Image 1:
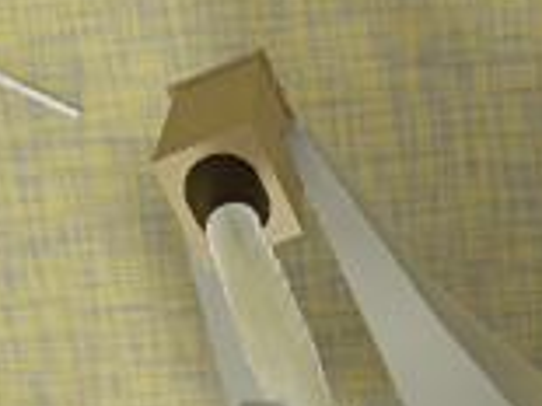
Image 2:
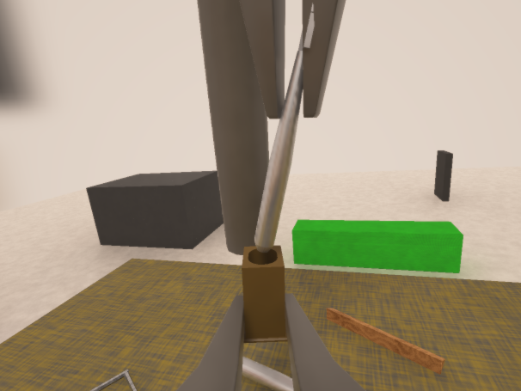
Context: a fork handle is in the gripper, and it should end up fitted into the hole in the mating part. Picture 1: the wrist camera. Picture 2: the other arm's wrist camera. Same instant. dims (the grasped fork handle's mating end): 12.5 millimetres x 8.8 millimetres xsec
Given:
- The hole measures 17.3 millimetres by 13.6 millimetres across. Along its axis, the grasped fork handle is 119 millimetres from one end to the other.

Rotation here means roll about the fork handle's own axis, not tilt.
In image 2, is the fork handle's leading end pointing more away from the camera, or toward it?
Away

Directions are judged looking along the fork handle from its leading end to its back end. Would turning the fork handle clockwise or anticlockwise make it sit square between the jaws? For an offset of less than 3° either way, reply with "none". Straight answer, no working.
Anticlockwise

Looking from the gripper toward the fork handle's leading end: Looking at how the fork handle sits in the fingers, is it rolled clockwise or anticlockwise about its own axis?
Anticlockwise

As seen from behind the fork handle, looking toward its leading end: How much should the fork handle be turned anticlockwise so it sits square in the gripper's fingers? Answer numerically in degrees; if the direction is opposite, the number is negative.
-23
